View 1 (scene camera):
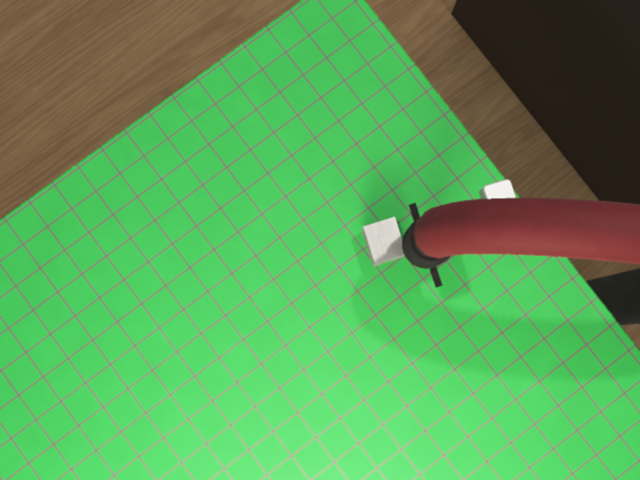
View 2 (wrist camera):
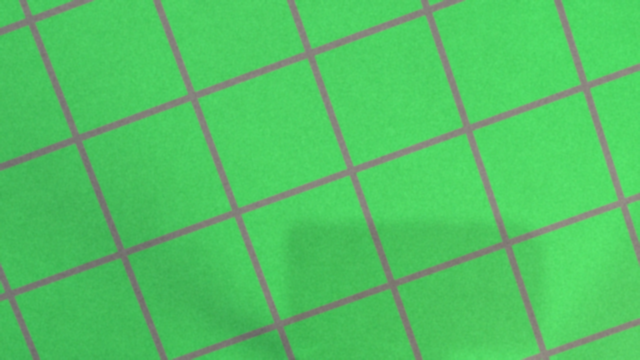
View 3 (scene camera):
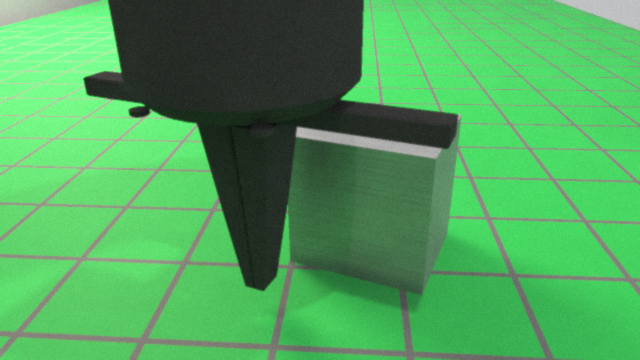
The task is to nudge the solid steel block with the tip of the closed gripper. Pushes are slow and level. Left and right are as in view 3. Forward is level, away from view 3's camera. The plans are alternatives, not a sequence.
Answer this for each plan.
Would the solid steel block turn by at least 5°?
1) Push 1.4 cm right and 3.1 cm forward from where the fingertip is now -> Yes.
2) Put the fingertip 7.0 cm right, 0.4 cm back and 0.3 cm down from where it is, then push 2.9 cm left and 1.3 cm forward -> Yes.
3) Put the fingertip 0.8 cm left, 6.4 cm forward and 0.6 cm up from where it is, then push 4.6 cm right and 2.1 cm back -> Yes.
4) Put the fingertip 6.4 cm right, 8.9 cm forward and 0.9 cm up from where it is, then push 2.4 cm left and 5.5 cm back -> No.
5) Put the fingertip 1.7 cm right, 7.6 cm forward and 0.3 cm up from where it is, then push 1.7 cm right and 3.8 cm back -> No.
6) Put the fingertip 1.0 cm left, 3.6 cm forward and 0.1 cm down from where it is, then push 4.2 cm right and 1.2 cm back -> Yes.
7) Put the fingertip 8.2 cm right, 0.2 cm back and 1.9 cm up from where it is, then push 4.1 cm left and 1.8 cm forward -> Yes.
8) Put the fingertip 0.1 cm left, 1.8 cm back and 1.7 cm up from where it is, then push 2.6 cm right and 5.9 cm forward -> Yes.
